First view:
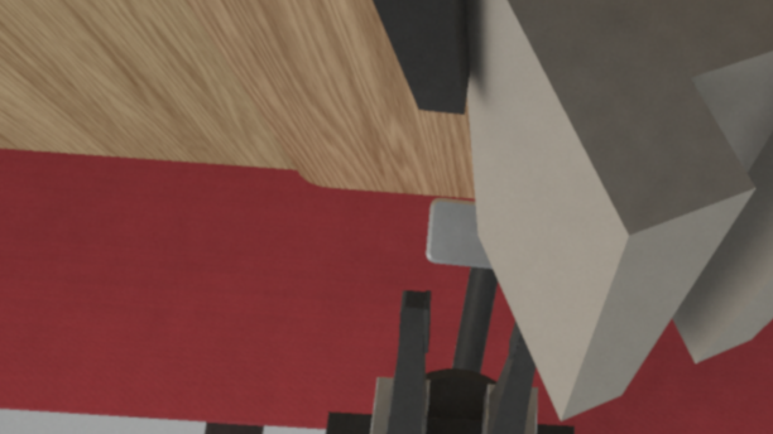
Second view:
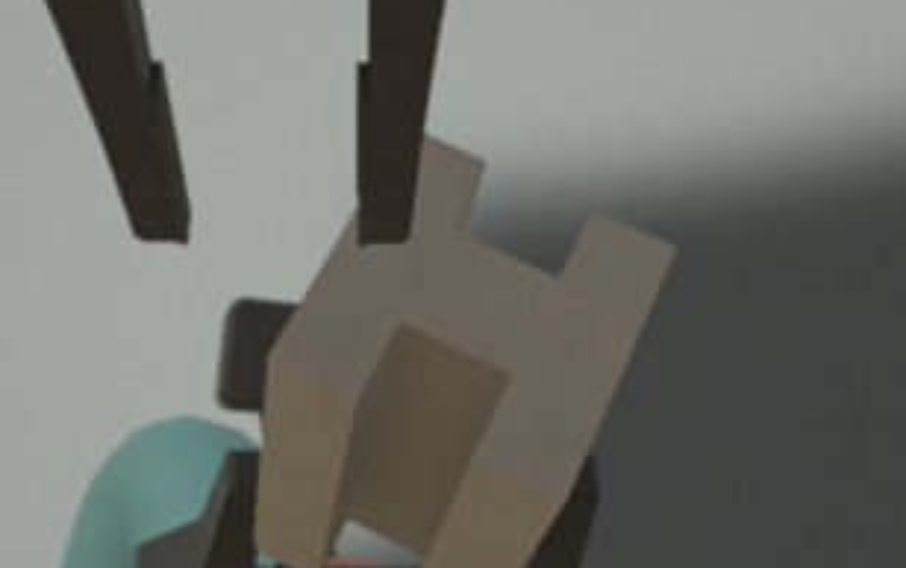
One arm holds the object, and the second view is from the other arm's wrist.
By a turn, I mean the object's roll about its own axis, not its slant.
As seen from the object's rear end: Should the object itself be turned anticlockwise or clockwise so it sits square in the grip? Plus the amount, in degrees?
27 degrees clockwise
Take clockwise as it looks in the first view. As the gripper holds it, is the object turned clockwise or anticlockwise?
Anticlockwise
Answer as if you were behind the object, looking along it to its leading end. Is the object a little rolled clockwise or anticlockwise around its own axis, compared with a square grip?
Anticlockwise
